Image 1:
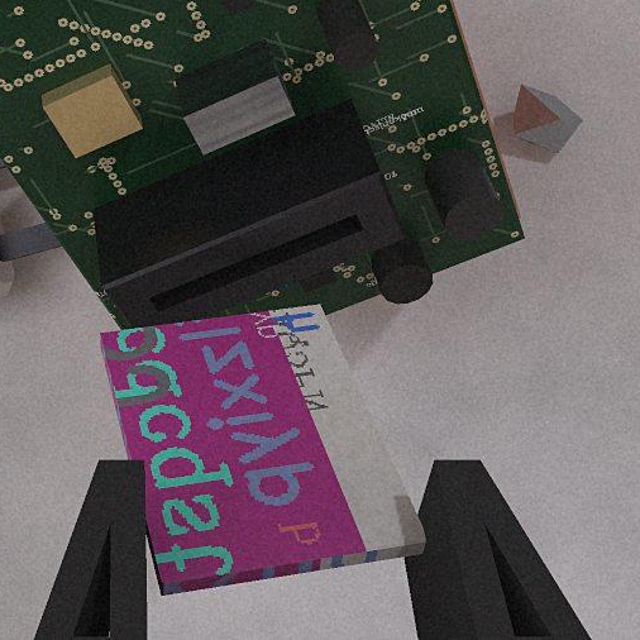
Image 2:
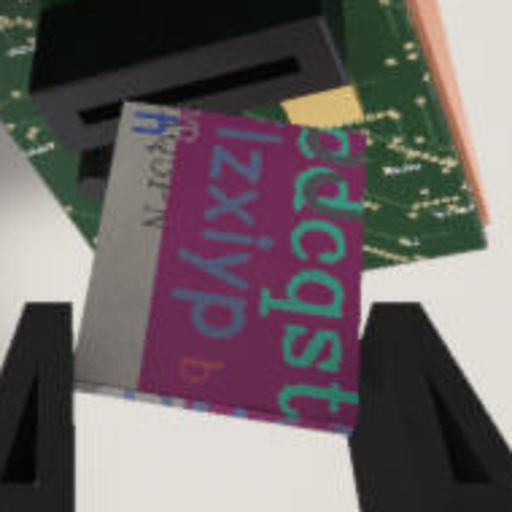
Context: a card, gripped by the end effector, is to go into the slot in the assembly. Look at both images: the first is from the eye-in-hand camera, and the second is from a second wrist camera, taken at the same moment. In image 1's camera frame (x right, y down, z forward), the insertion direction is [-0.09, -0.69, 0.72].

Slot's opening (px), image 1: (254, 264)
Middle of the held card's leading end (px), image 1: (210, 324)
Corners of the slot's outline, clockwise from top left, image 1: (148, 298), (356, 213), (363, 229), (158, 312)
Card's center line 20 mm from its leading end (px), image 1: (260, 465)
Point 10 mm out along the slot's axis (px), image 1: (270, 328)
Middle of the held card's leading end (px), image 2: (242, 122)
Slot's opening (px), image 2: (185, 92)
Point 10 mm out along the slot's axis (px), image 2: (183, 164)
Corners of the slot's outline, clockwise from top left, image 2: (75, 111), (295, 55), (302, 72), (85, 126)
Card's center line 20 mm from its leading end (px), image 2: (223, 289)
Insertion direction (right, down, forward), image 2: [0.09, -0.74, 0.67]
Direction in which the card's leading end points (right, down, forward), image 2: [0.18, -0.76, 0.63]
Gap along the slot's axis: 6.2 mm
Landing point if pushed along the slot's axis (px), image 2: (242, 78)
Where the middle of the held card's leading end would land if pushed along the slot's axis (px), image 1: (202, 284)

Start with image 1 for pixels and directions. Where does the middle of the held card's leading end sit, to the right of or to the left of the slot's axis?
Left

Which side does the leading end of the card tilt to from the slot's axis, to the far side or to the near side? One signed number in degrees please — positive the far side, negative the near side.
1

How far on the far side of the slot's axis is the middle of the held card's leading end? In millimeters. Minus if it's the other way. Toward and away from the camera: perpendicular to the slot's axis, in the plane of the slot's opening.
1.3

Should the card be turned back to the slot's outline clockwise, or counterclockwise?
counterclockwise

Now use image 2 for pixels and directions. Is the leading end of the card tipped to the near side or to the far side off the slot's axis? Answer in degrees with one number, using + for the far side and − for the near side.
-2

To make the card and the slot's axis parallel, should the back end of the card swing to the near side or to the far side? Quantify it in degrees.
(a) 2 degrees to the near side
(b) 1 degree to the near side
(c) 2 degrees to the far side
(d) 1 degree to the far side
a
